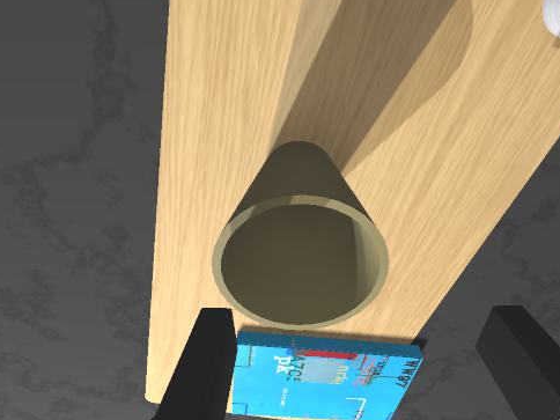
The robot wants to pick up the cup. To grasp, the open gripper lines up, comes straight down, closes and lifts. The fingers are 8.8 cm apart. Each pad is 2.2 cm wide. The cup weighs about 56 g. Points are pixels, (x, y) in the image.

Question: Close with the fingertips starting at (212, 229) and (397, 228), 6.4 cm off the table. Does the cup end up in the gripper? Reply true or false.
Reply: true
